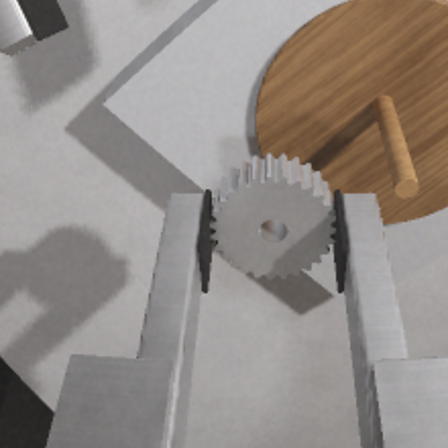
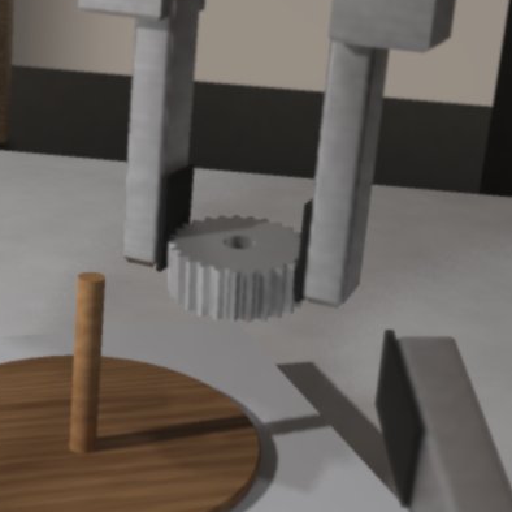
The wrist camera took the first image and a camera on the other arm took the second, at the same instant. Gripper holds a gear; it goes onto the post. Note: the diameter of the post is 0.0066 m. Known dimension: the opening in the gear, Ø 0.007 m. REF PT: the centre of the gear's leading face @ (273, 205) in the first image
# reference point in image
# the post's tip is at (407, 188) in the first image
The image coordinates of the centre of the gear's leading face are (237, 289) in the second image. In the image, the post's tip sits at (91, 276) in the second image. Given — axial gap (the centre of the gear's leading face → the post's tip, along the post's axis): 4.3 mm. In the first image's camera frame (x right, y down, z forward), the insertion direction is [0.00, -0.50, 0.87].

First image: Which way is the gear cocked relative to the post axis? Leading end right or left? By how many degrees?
left, 1°

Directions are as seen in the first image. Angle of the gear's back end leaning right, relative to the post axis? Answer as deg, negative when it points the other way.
1

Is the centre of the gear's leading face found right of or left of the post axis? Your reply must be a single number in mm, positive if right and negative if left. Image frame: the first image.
-36

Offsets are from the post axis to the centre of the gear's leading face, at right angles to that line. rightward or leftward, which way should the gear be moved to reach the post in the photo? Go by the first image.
rightward

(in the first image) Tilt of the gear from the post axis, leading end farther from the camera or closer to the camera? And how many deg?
farther, 6°

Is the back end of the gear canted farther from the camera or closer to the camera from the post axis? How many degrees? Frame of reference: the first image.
closer, 6°
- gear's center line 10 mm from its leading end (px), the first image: (273, 227)
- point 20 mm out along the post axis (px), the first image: (420, 238)
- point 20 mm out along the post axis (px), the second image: (95, 195)
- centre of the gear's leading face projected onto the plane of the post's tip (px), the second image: (235, 307)
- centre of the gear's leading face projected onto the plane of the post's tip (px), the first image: (273, 195)
